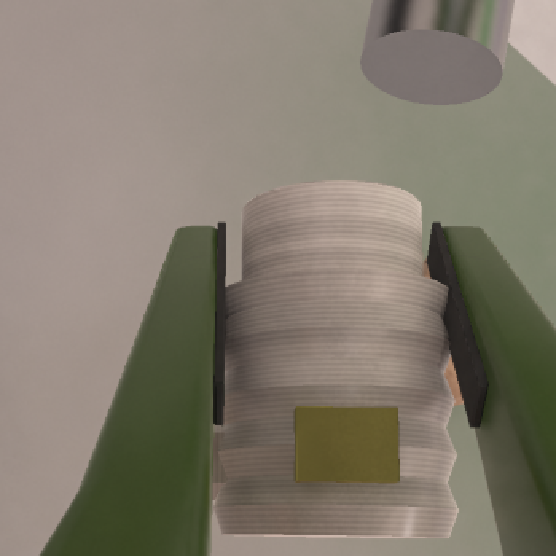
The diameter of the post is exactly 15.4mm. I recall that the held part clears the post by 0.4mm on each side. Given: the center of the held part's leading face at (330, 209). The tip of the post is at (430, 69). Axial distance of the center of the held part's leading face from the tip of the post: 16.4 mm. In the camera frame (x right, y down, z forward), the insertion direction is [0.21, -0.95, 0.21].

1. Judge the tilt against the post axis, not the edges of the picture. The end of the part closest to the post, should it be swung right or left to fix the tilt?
It should be swung right.
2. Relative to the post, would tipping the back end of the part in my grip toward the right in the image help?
No
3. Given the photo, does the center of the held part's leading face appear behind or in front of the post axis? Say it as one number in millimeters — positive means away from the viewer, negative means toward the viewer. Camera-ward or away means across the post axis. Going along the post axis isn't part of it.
+4
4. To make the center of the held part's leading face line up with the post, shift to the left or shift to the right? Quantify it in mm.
right, 8 mm
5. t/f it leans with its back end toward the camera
false
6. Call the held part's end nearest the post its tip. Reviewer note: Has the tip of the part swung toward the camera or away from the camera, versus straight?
The tip has swung 4° toward the camera.
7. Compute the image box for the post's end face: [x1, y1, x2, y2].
[360, 29, 502, 104]
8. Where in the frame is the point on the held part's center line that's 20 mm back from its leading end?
(332, 386)
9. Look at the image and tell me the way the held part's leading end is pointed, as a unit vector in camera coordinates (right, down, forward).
[0.02, -0.99, 0.17]
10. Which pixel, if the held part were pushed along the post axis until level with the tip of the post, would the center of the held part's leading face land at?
(356, 78)
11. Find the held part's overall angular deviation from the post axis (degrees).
12 degrees
